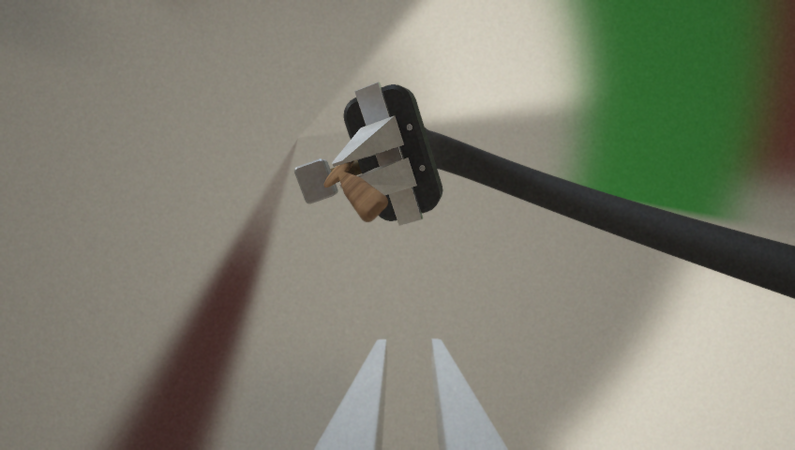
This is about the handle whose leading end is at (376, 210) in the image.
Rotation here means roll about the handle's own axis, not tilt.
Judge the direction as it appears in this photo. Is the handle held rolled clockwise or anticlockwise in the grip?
anticlockwise
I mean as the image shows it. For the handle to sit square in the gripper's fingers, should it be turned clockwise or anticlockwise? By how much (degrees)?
clockwise, 27°
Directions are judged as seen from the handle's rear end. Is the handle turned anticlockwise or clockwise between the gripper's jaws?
clockwise
